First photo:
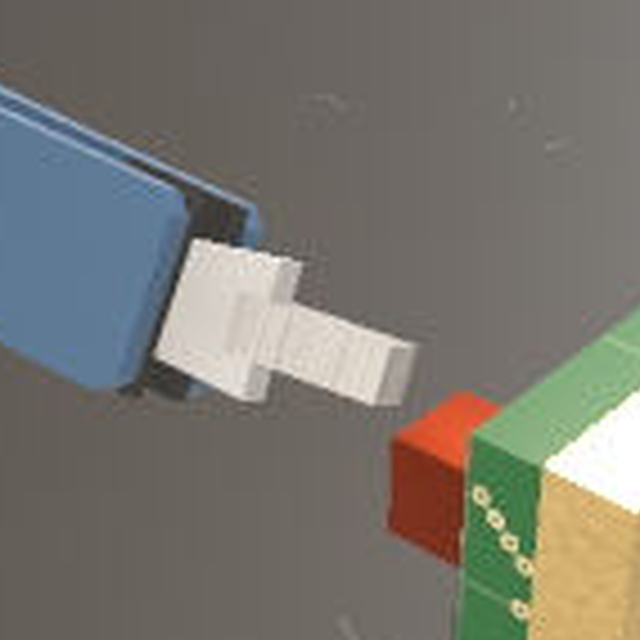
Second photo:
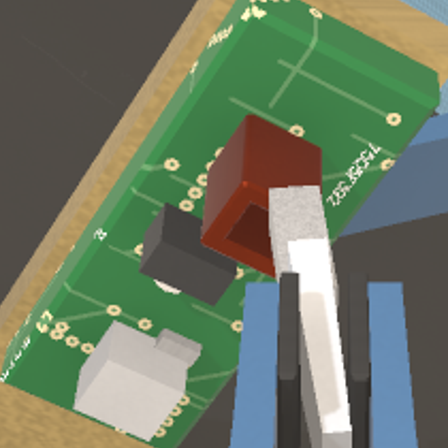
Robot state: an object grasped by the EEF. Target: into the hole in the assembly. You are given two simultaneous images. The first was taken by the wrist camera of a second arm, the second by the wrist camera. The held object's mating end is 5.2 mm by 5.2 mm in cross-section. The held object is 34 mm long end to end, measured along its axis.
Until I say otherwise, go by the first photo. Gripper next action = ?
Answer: Swing the object's back end 5 deg up in the image and 6 deg away from the camera, pivoting on its tip. Turn it 31 deg clockwise, as seen from its back end. Shift the object 5 mm down in the image and 5 mm away from the camera. Then push it straight in.
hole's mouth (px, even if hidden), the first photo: (423, 459)
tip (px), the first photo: (396, 375)
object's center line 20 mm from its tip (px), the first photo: (195, 304)
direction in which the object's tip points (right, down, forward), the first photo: [0.85, 0.35, -0.40]
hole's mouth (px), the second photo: (261, 232)
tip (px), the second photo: (293, 205)
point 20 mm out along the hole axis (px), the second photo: (254, 360)
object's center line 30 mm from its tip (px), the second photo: (330, 426)
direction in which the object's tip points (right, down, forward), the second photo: [-0.11, -0.58, 0.81]
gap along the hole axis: 3 mm
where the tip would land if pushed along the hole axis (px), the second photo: (294, 187)
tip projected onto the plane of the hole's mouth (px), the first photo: (426, 390)

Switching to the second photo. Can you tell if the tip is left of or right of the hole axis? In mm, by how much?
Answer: right, 3 mm

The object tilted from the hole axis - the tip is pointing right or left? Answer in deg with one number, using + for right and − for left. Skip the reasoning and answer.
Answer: -7
